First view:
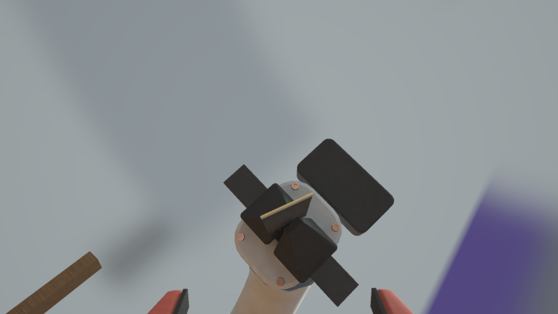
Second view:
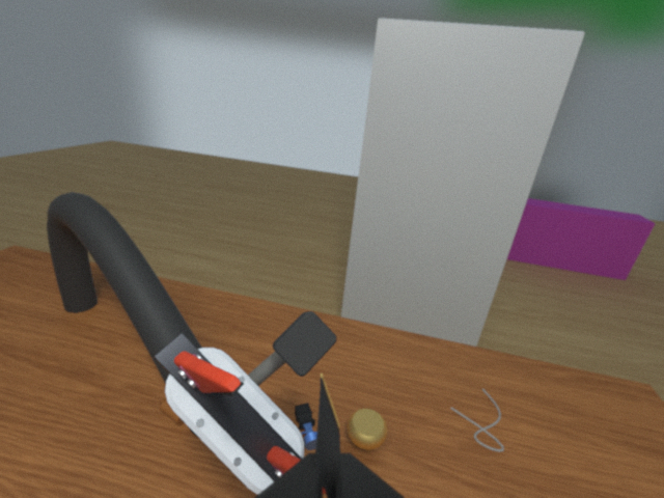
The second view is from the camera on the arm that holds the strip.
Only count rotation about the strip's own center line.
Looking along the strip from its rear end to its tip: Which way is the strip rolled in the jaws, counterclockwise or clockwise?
Counterclockwise
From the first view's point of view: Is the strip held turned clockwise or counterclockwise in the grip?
Clockwise
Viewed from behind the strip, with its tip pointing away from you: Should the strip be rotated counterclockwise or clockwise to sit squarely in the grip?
Clockwise
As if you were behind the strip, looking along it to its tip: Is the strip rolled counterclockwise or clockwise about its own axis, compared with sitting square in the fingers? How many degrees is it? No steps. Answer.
19° counterclockwise
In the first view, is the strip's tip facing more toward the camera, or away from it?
Toward
